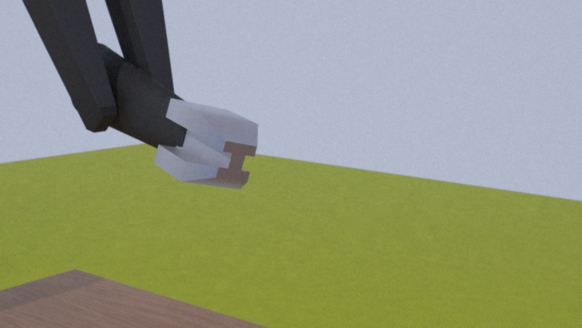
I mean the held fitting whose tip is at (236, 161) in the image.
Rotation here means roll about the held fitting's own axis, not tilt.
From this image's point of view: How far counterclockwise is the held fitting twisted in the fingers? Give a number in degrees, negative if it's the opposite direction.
-17

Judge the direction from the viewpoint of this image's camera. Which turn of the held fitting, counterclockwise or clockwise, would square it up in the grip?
counterclockwise

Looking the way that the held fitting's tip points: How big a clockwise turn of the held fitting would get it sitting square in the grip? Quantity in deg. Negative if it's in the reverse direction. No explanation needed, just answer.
17

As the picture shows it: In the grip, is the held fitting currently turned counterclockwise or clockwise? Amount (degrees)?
clockwise, 17°
